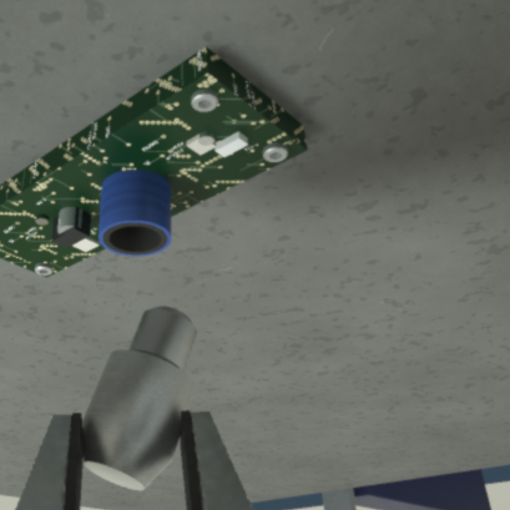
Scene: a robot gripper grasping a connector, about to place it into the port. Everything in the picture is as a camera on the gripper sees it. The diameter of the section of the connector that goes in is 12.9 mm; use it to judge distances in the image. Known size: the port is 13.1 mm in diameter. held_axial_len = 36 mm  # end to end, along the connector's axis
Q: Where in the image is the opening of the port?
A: (135, 239)
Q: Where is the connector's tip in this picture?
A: (172, 316)
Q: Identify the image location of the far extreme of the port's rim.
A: (135, 251)
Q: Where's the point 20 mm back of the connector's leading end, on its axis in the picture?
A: (142, 399)
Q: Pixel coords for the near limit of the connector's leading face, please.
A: (173, 308)
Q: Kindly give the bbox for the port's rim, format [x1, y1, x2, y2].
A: [109, 225, 161, 251]
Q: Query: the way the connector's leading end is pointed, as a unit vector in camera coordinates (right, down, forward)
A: [0.35, -0.76, 0.55]
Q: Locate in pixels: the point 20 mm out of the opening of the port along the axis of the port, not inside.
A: (133, 314)
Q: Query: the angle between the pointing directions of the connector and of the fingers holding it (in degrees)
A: 34
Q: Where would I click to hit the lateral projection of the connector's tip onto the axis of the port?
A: (133, 321)
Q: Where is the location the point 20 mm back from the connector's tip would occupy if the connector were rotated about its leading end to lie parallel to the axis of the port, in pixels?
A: (173, 406)
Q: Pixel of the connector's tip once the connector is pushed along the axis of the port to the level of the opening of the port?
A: (171, 233)
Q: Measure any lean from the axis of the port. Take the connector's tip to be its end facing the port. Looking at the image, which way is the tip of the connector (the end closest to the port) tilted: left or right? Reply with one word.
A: right
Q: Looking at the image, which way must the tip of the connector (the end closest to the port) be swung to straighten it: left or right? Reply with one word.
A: left
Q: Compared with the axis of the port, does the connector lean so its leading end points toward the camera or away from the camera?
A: away
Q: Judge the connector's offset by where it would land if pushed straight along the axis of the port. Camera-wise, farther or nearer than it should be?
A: Nearer
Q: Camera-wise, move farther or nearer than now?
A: Farther
